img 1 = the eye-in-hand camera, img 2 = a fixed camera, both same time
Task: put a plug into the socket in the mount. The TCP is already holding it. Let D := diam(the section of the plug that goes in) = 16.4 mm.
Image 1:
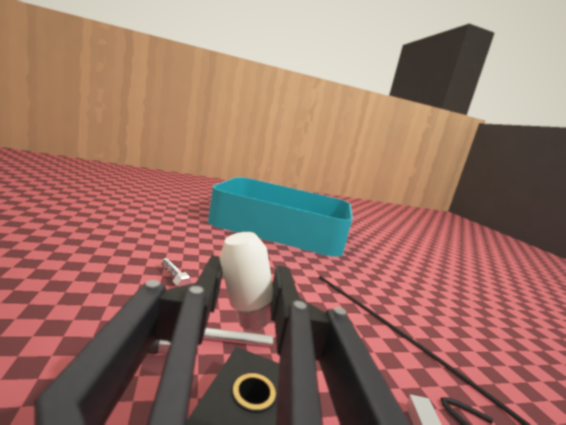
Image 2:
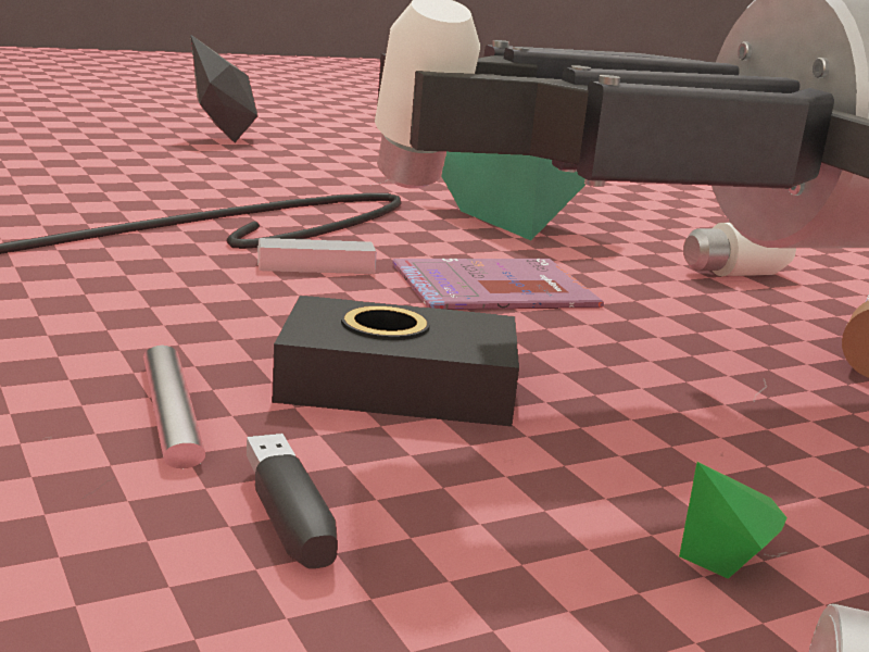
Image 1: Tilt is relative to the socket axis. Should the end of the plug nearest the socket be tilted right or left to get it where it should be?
left

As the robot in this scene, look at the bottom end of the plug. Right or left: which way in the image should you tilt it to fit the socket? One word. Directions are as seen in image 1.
left

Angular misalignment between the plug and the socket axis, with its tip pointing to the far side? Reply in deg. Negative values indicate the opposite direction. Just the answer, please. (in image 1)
+3

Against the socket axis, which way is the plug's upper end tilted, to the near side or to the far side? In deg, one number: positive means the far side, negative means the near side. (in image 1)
-3

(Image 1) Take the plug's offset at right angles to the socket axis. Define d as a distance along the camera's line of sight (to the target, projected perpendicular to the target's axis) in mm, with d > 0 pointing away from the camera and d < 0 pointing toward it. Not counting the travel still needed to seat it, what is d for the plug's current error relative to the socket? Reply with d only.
-1.8

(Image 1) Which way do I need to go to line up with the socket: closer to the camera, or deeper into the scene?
Deeper into the scene.

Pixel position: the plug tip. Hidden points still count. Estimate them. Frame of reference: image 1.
(256,322)

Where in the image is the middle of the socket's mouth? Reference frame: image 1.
(254,390)

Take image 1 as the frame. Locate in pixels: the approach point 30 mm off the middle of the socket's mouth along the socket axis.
(265,341)

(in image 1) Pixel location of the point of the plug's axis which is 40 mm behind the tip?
(242,246)

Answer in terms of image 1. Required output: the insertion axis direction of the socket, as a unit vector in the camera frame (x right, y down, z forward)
[-0.19, 0.95, 0.26]

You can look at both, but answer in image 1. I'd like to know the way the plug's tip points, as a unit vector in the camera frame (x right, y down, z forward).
[0.14, 0.95, 0.28]

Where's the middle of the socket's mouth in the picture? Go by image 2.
(385,320)

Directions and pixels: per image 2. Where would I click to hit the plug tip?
(407,176)

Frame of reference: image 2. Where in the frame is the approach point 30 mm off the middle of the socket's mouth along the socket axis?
(394,211)

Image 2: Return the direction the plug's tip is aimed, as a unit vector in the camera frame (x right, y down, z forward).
[-0.19, 0.77, 0.61]

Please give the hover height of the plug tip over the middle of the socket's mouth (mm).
40.7 mm

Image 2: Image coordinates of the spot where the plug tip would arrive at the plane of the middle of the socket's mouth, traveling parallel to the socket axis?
(395,328)

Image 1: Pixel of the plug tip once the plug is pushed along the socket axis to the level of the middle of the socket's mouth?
(242,390)

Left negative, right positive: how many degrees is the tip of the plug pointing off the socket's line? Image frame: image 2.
-6°

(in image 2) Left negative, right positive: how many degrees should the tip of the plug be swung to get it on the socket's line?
6°

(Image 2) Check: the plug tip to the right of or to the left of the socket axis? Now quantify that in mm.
Right, 2.7 mm
